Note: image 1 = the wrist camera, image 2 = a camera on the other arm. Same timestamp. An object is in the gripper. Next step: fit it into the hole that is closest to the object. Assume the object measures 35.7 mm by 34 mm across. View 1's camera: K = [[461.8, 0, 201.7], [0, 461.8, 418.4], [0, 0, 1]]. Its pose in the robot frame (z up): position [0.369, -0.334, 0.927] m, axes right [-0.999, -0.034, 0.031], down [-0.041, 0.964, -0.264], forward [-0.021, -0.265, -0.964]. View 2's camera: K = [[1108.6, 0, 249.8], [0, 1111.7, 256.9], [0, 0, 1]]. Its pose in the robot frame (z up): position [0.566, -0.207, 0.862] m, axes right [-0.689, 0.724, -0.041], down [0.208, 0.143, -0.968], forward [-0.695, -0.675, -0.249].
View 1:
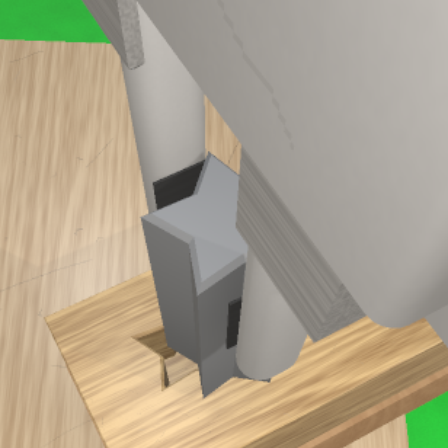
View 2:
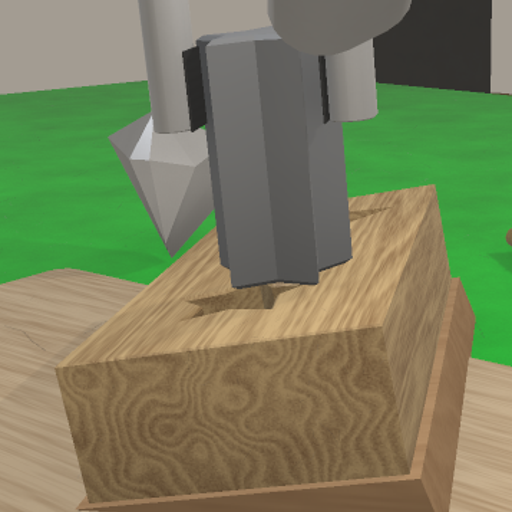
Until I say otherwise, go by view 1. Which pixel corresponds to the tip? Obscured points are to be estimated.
(224, 350)

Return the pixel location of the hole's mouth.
(190, 341)

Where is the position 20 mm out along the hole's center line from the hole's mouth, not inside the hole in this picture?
(185, 305)

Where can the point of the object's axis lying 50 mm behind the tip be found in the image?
(229, 254)

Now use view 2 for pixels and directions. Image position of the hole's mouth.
(241, 295)

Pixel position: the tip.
(283, 272)

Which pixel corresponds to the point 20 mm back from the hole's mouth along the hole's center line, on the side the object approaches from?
(225, 221)

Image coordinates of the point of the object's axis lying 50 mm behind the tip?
(265, 80)

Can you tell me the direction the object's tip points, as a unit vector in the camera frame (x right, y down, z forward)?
[0.10, 0.96, 0.27]

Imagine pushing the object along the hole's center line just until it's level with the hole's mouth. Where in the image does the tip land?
(285, 282)

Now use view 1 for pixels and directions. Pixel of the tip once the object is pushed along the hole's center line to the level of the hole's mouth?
(224, 354)

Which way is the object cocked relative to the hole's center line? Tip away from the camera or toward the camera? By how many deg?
away, 6.7°

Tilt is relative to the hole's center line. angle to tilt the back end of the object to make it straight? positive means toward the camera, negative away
-6.7°

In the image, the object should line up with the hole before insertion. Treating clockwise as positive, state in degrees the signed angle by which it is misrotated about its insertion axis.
-3.8°

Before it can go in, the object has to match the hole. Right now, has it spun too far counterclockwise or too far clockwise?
counterclockwise

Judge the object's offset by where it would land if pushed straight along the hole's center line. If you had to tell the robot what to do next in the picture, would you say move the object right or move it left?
I'd say move it left.

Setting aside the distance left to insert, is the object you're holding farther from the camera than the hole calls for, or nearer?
Nearer

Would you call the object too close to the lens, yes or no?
Yes

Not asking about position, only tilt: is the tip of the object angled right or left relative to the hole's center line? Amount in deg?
left, 1.1°

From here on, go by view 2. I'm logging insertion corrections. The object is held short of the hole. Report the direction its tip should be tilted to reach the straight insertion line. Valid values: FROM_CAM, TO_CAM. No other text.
TO_CAM

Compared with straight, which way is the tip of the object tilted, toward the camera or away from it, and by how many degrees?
Away from the camera, 3.5°
